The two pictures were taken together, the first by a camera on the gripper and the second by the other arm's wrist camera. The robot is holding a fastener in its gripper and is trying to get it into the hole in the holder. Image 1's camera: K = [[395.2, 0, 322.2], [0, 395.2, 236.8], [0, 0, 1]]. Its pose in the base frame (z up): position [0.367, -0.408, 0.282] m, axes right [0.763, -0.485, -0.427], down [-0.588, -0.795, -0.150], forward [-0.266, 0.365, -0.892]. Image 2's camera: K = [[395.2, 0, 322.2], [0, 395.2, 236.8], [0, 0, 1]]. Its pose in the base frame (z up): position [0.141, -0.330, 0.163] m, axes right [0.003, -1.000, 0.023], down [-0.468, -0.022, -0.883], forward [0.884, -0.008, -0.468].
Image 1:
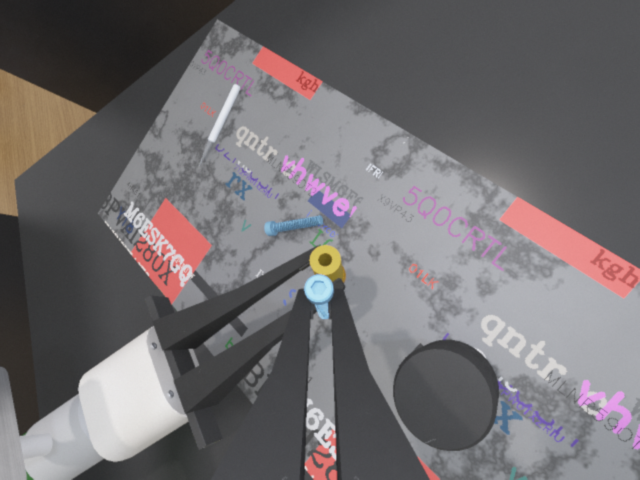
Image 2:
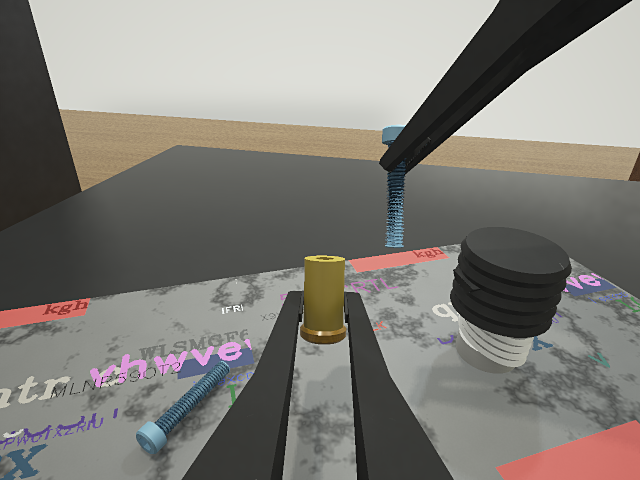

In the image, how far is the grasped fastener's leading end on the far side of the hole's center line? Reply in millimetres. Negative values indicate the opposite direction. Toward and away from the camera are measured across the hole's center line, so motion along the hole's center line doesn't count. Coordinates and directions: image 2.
-12.3

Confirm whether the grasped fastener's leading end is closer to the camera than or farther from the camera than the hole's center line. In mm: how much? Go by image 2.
12.3 mm closer

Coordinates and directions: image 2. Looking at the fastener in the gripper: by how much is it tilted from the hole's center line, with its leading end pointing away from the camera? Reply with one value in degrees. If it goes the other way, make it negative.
-2

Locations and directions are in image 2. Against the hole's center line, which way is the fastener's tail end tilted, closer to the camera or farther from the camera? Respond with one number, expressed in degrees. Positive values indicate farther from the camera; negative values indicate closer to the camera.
2
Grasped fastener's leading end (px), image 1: [325, 312]
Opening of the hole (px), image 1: [325, 259]
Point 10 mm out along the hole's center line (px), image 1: [323, 254]
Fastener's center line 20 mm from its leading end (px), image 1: [323, 303]
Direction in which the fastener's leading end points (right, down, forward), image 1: [0.07, 0.39, 0.92]
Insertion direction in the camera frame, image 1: [0.10, 0.36, 0.93]
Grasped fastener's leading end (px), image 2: [394, 247]
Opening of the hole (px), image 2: [324, 258]
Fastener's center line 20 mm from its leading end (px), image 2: [395, 199]
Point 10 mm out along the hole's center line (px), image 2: [325, 236]
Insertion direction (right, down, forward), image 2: [-0.02, 1.00, 0.09]
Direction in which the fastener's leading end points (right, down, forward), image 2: [-0.02, 1.00, 0.05]
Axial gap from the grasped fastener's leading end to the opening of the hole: 7.6 mm
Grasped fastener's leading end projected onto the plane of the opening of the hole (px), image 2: [393, 265]
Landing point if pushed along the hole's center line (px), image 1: [326, 314]

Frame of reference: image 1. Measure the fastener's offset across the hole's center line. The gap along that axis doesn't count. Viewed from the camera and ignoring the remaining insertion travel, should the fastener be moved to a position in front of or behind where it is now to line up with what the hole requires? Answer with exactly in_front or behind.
behind

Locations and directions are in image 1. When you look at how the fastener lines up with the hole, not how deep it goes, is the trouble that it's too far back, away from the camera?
No
